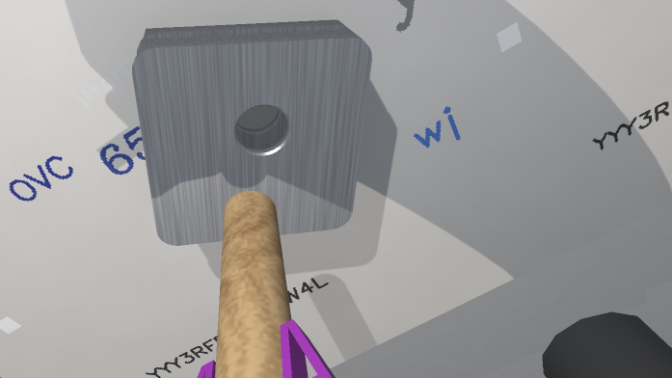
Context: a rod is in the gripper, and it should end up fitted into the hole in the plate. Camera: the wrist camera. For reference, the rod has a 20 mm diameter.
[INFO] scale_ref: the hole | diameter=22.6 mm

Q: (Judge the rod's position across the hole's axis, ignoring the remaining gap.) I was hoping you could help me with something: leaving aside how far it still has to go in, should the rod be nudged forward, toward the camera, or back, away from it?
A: forward

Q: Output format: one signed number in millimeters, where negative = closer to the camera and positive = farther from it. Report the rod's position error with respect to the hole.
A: 17.2

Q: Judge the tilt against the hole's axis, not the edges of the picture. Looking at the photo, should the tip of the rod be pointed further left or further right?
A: It should be pointed further left.

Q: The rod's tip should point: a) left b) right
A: a

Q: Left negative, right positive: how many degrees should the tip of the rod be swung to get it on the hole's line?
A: -5°

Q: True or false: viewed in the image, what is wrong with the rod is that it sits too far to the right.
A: False

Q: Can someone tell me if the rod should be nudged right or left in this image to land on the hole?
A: It should be nudged right.

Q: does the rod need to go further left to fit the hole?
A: no

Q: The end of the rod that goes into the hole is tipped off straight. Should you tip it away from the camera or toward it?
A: toward

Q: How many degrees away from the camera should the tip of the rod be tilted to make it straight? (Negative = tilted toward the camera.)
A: -6°

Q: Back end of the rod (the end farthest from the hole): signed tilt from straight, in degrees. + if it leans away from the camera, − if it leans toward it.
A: -6°
